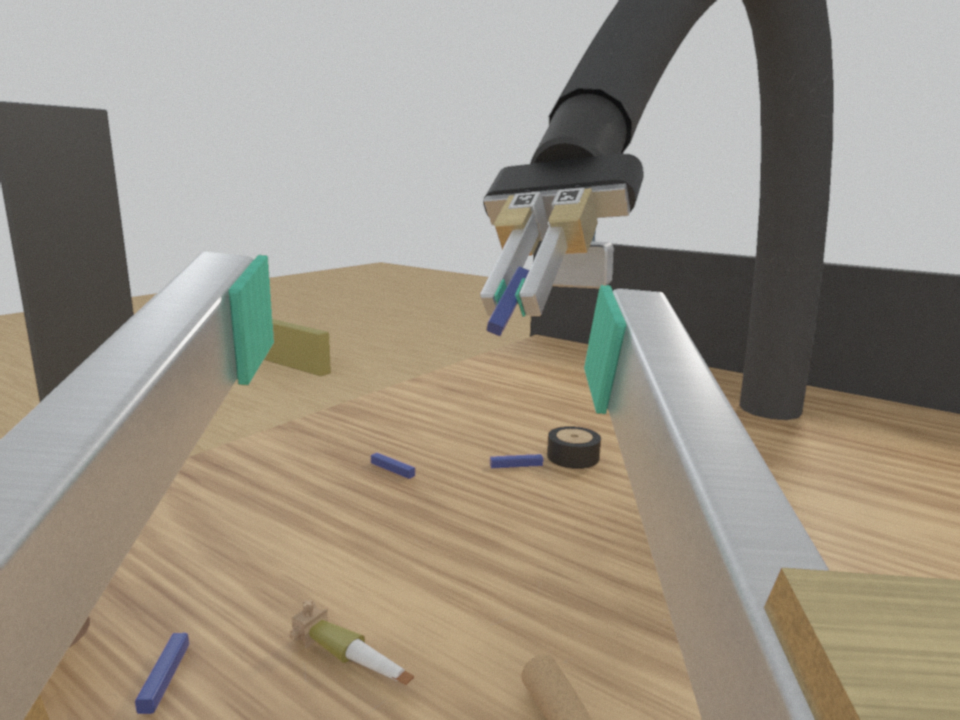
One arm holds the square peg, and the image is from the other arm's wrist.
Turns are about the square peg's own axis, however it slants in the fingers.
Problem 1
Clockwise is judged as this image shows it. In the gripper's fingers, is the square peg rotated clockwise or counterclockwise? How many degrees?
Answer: 26° clockwise
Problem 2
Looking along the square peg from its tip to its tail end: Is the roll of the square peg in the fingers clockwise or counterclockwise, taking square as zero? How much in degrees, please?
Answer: 26° clockwise
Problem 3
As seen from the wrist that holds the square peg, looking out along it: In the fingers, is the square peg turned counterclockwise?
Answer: Yes
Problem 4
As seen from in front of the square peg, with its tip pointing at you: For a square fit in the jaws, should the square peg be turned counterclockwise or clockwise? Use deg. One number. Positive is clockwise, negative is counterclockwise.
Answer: -26
